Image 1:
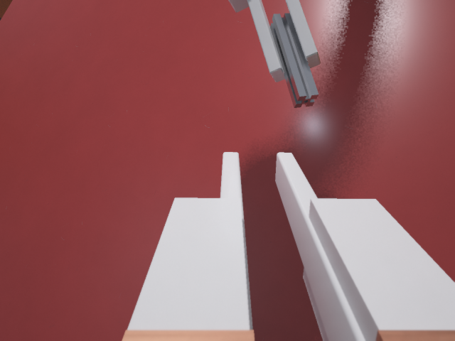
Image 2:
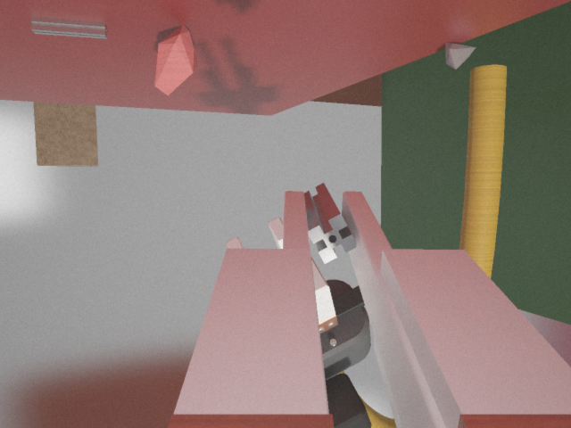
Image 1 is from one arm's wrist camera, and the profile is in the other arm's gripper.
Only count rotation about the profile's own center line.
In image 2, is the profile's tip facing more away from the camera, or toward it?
away
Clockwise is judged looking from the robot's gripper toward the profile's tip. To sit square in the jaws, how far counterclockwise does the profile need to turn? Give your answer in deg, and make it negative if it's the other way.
-29
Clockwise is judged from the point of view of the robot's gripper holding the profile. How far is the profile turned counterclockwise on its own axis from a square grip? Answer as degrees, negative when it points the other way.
29
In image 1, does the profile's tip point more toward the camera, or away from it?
toward
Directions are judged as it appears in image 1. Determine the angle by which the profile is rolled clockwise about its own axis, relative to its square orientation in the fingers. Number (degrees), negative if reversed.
29
